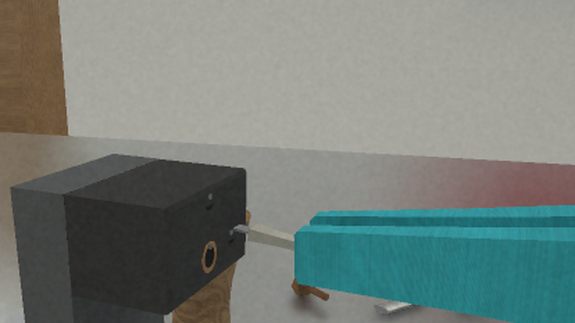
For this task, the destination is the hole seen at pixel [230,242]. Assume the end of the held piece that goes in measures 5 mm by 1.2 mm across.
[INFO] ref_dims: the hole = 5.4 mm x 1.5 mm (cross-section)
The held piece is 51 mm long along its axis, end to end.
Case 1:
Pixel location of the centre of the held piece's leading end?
(236, 227)
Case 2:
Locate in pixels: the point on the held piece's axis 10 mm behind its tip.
(263, 234)
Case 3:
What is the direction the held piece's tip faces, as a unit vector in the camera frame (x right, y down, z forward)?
[-0.88, -0.26, 0.40]
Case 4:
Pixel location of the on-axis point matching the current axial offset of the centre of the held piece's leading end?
(241, 243)
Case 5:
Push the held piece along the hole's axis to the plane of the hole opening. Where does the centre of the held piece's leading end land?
(225, 225)
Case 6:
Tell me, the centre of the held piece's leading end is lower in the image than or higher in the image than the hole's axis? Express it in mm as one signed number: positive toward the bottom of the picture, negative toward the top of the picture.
-5
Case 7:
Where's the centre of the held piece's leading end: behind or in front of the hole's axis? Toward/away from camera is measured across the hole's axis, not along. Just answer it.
In front
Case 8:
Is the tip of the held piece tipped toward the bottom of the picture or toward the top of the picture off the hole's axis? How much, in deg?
6° up
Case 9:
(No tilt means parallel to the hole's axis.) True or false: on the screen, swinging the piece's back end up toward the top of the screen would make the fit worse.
False
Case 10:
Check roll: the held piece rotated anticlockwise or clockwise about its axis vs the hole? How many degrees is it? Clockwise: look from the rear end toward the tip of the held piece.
Can't tell exactly from this view: probably between 10° clockwise and 32° anticlockwise. A closer look or another angle would help.
